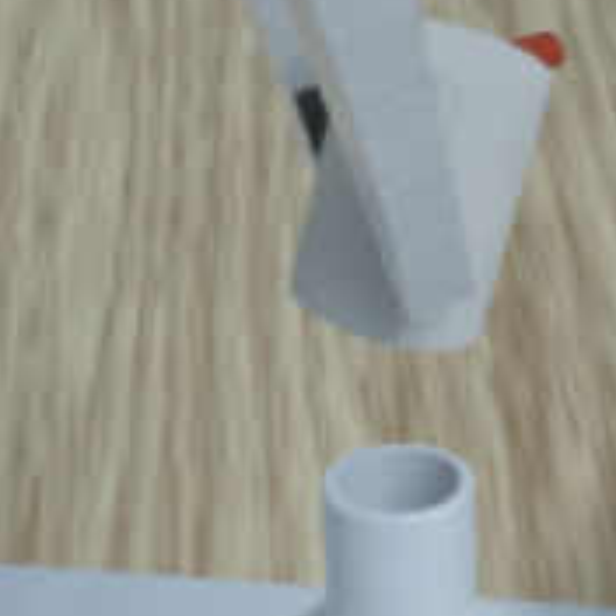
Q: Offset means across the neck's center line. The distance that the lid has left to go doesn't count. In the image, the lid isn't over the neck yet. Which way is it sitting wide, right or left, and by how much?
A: Left, 1 mm
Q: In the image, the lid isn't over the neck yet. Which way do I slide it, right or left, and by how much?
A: Right, 1 mm
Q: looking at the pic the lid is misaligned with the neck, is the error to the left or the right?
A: to the left
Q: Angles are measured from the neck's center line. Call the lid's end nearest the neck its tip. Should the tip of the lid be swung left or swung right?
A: It should be swung right.
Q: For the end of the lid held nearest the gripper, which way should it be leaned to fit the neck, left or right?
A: left
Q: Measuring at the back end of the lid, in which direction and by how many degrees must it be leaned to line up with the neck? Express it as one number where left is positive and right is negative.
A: +16°
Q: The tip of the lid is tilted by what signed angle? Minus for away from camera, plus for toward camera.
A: +5°
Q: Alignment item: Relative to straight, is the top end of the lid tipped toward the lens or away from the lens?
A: The top end is tipped 5° away from the lens.
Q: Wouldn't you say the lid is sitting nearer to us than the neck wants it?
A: No
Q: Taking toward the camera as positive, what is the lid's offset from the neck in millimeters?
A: -6 mm
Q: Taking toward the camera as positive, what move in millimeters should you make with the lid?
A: 6 mm
